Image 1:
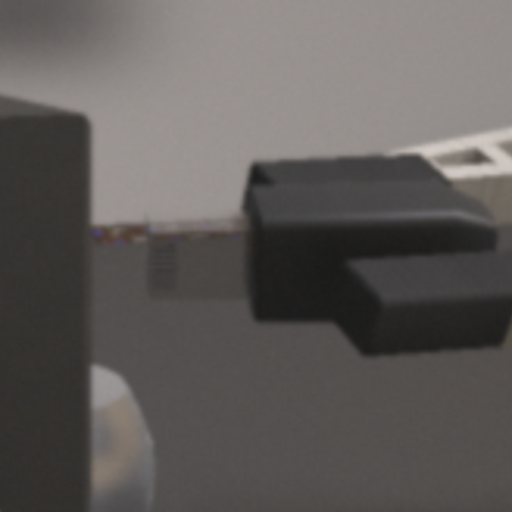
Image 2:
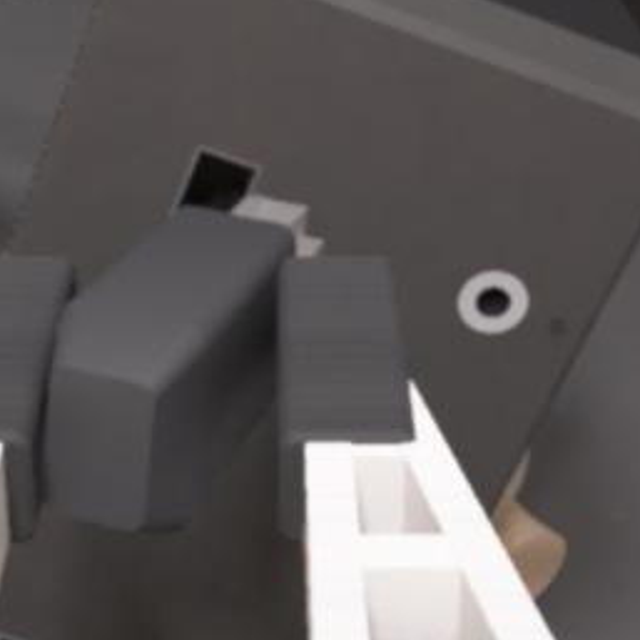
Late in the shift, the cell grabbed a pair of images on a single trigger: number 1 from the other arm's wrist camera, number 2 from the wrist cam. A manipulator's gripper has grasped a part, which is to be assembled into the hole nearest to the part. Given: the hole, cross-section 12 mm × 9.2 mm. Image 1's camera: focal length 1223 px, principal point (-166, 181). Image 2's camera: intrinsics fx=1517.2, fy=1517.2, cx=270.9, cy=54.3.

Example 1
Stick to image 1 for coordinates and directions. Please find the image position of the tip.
(147, 256)
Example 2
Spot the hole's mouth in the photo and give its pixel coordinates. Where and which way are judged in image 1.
(48, 305)
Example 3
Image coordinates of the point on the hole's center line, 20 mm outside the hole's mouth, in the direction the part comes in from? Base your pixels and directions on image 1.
(179, 297)
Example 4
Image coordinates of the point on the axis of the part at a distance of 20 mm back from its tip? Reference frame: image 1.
(285, 253)
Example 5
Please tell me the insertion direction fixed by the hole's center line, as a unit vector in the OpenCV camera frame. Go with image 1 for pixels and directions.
[-0.99, 0.04, -0.13]
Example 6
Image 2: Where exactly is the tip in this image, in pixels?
(272, 251)
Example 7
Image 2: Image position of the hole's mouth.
(210, 202)
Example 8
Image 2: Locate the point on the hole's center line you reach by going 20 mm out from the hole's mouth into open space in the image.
(203, 287)
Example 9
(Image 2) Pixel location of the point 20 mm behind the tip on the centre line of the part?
(212, 319)
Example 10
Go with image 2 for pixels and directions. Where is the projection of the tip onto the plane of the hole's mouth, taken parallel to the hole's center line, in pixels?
(273, 181)
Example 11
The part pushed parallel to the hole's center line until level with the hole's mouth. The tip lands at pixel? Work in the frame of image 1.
(36, 262)
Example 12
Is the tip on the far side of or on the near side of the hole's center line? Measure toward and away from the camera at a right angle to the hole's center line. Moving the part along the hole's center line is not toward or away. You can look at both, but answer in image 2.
near side
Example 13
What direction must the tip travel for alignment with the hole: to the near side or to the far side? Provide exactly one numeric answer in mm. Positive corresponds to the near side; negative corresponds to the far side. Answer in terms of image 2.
-3.2
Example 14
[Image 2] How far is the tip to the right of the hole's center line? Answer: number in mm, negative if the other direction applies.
7.2
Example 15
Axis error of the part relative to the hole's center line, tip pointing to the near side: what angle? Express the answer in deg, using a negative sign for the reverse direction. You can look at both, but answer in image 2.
-8
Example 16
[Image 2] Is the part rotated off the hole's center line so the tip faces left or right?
right
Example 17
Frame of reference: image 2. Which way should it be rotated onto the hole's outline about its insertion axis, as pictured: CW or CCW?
CW
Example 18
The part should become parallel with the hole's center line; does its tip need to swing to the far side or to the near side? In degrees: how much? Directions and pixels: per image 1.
18° to the near side
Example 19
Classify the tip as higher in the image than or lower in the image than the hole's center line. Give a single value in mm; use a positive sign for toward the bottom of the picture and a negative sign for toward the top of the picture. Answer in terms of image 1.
-6.5
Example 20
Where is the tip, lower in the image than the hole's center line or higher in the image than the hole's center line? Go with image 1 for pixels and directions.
higher
